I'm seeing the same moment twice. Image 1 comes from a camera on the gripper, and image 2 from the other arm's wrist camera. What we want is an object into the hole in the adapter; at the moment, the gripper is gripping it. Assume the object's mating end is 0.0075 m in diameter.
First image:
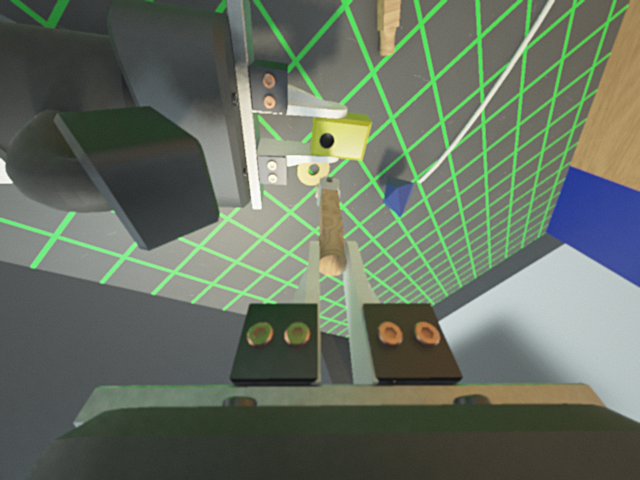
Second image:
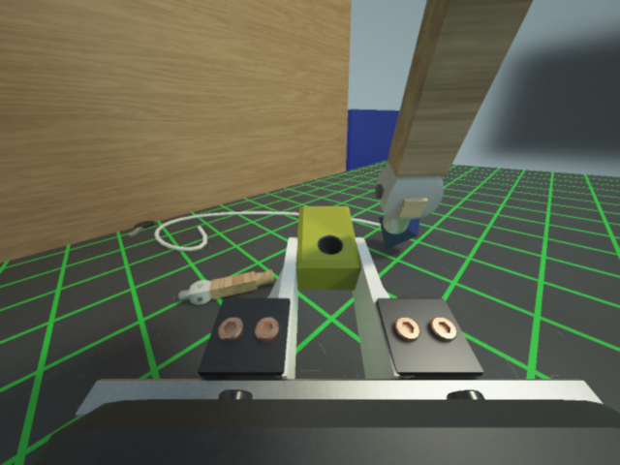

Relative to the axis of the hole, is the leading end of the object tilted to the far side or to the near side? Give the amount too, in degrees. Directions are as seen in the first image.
far side, 2°
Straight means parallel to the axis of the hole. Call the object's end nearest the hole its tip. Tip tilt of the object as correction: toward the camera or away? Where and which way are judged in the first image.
As correction, the tip should be tilted 2° toward the camera.
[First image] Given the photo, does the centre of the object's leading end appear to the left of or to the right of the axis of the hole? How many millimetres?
left, 2.4 mm
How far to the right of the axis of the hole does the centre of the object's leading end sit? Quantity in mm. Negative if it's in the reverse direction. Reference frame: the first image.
-2.4
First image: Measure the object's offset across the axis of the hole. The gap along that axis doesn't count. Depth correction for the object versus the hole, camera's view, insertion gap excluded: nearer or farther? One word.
nearer
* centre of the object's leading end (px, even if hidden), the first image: (326, 180)
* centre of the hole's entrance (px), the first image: (327, 141)
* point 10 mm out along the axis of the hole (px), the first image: (327, 148)
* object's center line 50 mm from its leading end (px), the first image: (330, 234)
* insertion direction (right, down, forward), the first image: [-0.02, -0.70, 0.71]
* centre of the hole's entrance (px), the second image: (330, 244)
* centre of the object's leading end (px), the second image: (393, 226)
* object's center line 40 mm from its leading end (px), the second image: (447, 77)
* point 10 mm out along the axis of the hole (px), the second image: (332, 223)
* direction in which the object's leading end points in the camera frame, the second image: [0.04, 0.69, 0.73]
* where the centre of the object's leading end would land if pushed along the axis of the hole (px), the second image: (388, 239)
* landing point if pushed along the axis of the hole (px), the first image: (326, 175)
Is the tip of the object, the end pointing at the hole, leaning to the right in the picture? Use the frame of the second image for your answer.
Yes
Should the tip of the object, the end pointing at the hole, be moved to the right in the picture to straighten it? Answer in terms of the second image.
No
